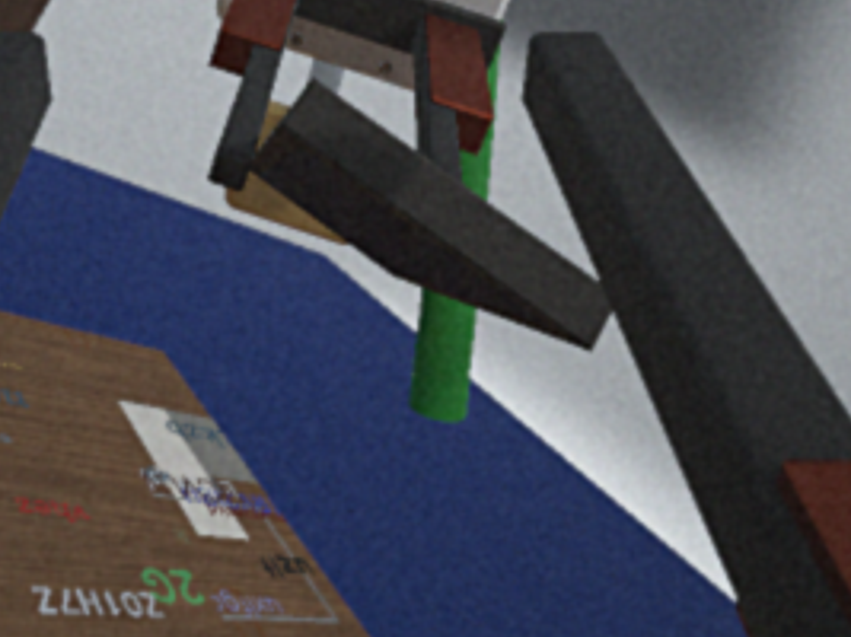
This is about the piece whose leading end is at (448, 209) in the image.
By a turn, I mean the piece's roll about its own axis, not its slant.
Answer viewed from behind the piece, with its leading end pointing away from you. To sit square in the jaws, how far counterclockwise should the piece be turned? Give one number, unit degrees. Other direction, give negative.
-17

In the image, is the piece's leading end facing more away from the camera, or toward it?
Toward

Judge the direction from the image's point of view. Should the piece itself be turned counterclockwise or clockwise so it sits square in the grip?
Counterclockwise

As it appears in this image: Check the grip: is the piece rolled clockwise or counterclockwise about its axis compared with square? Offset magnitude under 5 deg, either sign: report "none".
Clockwise

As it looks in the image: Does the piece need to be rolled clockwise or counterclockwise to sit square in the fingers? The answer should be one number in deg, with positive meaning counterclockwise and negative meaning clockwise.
17
